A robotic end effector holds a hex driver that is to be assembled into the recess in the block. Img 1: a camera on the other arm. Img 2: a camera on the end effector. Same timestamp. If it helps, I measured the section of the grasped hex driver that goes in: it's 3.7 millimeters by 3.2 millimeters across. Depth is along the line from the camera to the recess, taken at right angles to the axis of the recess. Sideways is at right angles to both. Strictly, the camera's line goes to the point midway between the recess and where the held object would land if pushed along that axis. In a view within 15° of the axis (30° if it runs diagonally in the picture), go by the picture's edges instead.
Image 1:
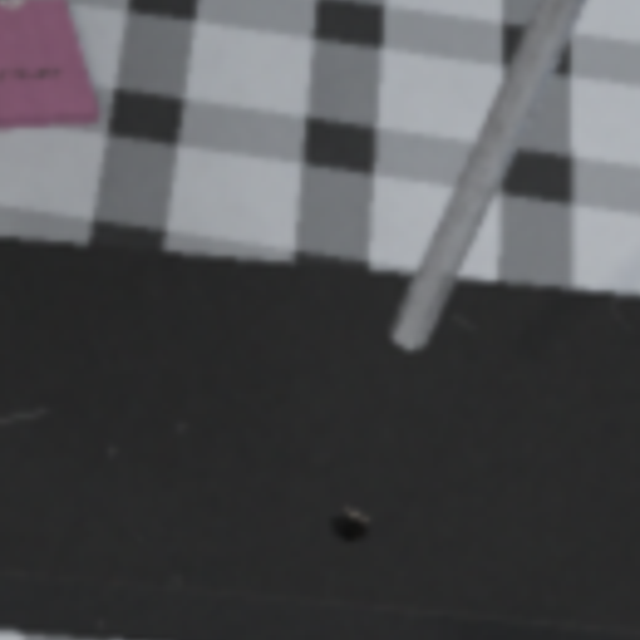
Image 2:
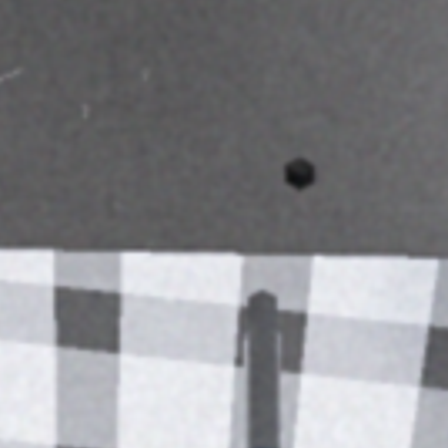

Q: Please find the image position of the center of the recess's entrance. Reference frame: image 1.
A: (349, 526)
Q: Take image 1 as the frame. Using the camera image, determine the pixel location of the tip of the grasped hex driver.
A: (406, 338)
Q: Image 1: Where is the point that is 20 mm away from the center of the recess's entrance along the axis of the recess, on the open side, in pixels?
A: (390, 404)
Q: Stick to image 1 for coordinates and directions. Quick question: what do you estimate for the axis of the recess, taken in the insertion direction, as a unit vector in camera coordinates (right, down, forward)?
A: [-0.04, 0.59, 0.80]
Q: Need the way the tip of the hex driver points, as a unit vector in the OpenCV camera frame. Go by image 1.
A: [-0.17, 0.65, 0.74]
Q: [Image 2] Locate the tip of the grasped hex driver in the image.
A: (262, 304)
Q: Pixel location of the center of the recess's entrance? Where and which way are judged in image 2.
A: (299, 174)
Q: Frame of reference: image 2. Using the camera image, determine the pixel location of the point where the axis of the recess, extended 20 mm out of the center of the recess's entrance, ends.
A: (282, 245)
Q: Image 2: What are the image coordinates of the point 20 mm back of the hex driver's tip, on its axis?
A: (262, 379)
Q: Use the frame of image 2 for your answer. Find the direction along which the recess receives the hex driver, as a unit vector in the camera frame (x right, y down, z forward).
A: [0.18, -0.62, 0.76]
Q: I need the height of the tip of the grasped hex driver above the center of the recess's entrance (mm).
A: 31 mm
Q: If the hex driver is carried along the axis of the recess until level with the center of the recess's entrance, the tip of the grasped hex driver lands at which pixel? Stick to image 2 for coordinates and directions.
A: (291, 186)
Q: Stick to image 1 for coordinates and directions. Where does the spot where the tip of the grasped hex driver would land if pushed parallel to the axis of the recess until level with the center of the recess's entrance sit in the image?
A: (340, 536)
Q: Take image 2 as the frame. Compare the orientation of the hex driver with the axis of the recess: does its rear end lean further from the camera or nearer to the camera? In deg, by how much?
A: nearer, 6.8 degrees
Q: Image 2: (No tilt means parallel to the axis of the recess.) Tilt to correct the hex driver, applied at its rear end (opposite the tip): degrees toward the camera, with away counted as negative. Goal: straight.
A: -6.8°
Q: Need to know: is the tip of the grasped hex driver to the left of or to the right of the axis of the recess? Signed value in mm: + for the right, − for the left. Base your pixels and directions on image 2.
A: -1
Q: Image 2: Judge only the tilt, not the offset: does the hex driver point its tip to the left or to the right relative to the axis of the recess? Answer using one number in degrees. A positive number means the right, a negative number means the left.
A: -5.4
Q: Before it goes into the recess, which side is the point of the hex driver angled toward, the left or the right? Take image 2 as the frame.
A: It's angled toward the left.
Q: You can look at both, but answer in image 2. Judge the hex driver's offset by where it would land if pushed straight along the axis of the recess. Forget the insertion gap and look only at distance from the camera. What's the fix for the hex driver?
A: Move it toward the camera.
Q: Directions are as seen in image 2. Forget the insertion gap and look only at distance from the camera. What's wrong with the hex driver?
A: Too far from the camera.
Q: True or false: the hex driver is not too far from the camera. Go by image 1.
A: True
